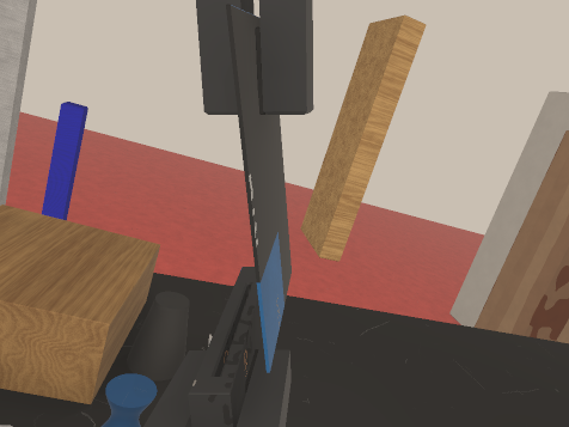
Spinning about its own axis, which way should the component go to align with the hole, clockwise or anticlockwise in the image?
It should go anticlockwise.

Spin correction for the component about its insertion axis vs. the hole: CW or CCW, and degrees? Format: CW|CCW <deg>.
CCW 2

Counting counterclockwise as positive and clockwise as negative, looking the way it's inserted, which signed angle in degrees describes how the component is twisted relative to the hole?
-2°

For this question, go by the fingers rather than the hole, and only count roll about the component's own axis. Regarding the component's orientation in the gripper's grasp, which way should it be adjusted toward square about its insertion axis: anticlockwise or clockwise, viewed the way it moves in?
Clockwise

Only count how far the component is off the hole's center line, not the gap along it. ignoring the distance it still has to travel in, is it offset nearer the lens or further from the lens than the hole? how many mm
nearer the lens, 7.1 mm

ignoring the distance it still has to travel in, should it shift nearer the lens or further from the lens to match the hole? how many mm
further from the lens, 7.1 mm

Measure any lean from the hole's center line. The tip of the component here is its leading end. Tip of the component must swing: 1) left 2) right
1

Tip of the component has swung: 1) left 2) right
2

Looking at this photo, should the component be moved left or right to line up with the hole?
It should be moved left.

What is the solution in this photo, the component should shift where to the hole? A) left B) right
A

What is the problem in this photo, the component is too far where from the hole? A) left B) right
B

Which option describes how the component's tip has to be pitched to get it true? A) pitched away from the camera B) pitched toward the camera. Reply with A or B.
B
